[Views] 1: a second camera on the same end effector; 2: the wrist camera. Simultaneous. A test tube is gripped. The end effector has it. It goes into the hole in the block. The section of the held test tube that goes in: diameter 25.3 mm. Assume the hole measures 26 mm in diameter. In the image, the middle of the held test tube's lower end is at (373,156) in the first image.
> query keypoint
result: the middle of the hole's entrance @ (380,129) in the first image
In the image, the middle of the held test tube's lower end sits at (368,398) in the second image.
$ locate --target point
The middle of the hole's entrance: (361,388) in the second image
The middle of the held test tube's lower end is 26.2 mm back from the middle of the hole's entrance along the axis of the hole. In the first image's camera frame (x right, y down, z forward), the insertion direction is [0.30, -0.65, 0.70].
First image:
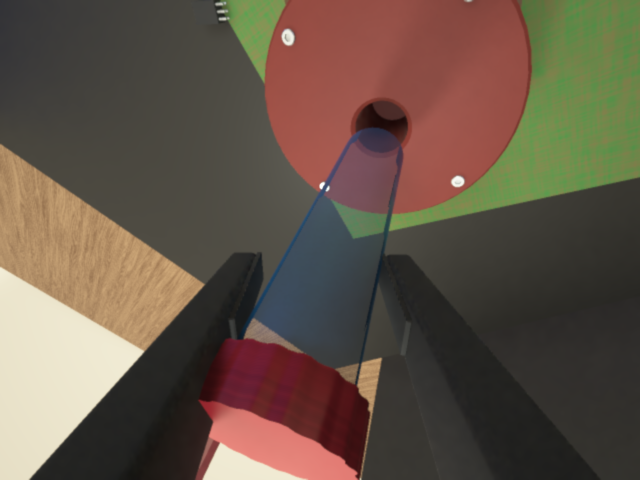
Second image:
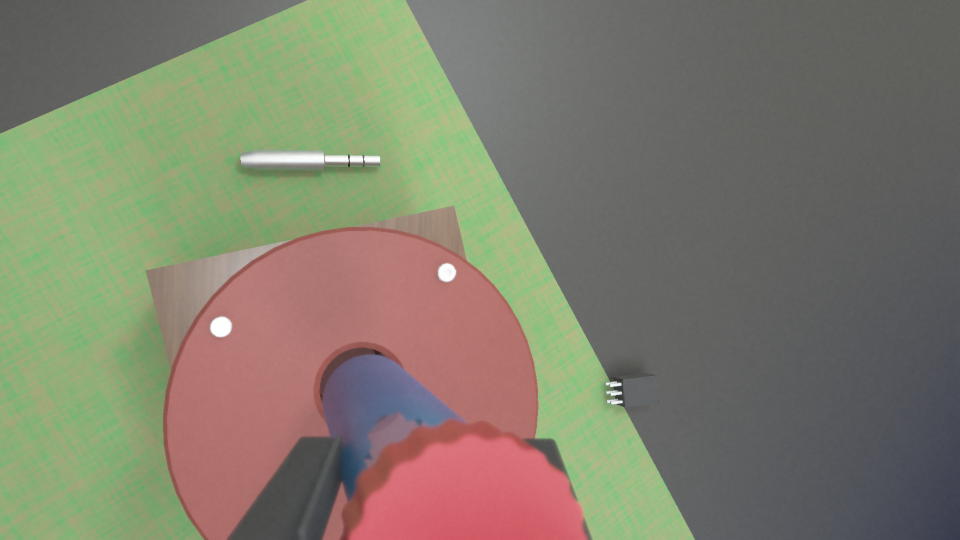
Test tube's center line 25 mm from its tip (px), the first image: (362,185)
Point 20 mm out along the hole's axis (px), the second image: (369,398)
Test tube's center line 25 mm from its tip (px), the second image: (380,417)
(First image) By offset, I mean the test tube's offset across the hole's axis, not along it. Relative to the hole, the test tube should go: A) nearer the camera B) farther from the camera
A
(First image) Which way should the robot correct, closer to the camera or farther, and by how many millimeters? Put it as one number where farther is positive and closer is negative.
-0.7 mm
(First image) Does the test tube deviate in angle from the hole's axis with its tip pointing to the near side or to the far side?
Far side
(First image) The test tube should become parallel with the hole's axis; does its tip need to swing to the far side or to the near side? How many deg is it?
2 deg to the near side
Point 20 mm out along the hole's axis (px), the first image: (373,147)
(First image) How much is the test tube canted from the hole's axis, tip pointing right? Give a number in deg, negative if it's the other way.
0
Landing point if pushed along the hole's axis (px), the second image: (357,385)
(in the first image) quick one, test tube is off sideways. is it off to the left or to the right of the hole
to the right
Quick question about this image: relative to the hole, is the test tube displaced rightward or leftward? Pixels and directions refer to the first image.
It's displaced rightward.
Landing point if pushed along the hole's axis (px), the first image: (382,132)
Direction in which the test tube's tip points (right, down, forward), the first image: [0.29, -0.64, 0.72]
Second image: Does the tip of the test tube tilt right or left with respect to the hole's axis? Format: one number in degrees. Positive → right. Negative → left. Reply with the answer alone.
1
